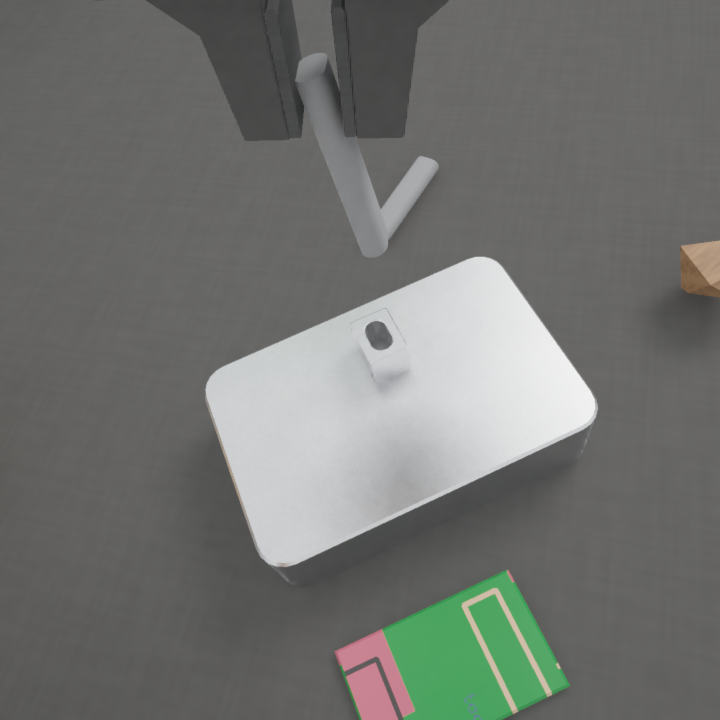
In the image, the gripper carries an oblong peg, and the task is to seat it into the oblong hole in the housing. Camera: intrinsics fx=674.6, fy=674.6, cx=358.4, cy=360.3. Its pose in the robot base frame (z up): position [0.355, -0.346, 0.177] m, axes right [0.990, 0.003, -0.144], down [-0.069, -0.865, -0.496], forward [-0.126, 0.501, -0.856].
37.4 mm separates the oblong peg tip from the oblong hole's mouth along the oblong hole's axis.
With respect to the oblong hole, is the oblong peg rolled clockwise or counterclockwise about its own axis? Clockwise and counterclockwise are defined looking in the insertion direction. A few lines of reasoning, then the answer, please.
Across its bottom, its midline runs from x=362, y=244 to x=388, y=240
Matched to the oblong hole, that would run from x=363, y=248 to x=387, y=236
So it's rolled about 25° clockwise
Final answer: clockwise
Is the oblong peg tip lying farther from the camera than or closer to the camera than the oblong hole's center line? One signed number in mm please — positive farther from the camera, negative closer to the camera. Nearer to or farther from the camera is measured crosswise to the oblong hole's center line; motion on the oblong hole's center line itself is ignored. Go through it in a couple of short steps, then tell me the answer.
Bottom at x=375, y=242, oblong hole at x=378, y=334
Gap along the axis ≈ 37.4 mm
Pushed straight in, it lands at x=393, y=339
Its miss has a component of 8.3 px closer to the camera
Scale that way ≈ 3.38 px/mm
Offset = 8.3 / 3.38 = 2.5 mm
Final answer: -2.5
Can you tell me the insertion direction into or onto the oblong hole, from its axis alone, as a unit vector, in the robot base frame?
[0.00, 0.00, -1.00]
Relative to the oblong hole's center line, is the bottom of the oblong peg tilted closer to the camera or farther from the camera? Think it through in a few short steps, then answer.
Bottom at x=375, y=242
30 mm back along its center line: x=326, y=110
If it were straight, that would be at x=352, y=123
The difference has a component of 22.4 px farther from the camera
At about 4.06 px/mm, that's 22.4 / 4.06 = 5.5 mm
Its upper end leans asin(5.5 / 30) = 11° that way, so its bottom points closer to the camera
Final answer: closer
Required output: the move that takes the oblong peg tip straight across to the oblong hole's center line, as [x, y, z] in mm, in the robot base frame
[-3.8, 1.9, 0.0]
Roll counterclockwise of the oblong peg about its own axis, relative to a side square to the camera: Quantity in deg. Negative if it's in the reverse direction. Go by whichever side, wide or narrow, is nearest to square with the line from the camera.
-17
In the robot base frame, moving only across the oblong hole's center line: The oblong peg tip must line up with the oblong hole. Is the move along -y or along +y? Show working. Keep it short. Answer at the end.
Move right ≈ -3.5 mm, along [0.99, 0.16, 0.00]
Move farther from the camera ≈ 2.5 mm, along [-0.16, 0.99, 0.00]
y: -3.5 × 0.16 + 2.5 × 0.99 = 1.9 mm
Final answer: +y
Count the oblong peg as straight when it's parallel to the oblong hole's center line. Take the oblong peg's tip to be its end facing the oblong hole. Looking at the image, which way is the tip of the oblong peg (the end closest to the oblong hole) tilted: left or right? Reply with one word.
right
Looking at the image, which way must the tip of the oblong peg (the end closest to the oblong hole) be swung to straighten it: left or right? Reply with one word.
left
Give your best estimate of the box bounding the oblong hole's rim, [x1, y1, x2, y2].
[364, 320, 392, 349]
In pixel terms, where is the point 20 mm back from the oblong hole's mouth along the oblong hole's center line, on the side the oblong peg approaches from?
x=367, y=287
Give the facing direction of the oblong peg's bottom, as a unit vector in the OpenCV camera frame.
[0.29, 0.61, 0.73]
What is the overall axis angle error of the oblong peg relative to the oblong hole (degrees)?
13°
